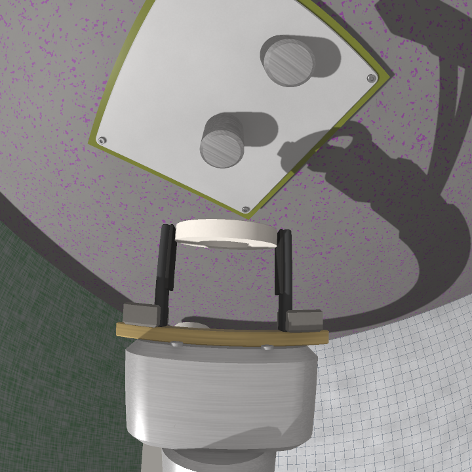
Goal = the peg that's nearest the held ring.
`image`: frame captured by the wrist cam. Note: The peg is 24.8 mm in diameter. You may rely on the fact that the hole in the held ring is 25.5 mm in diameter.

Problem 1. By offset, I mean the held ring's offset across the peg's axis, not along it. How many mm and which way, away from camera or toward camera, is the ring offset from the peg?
15 mm away from the camera.

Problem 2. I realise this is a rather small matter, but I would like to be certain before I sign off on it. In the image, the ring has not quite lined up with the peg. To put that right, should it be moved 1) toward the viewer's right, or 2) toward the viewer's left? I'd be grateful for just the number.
2

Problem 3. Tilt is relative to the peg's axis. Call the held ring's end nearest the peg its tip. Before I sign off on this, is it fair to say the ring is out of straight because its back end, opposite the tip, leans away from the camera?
Yes
